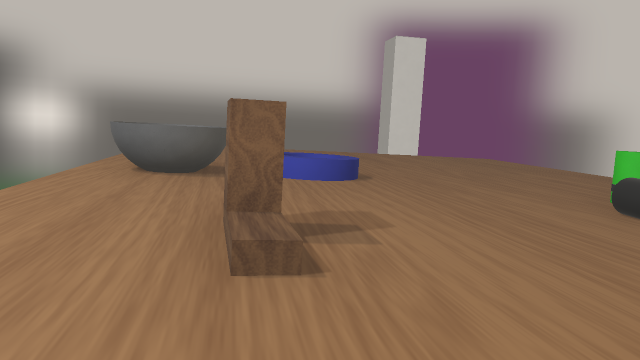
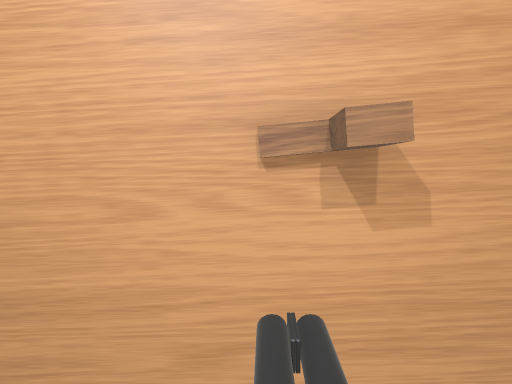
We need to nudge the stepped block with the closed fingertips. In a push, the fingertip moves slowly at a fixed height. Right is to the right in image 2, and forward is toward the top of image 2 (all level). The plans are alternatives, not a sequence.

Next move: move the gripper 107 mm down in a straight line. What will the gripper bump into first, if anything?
Nothing

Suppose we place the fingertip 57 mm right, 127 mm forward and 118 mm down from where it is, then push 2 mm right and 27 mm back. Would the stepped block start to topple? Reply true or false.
true

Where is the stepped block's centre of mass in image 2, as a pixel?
(347, 132)
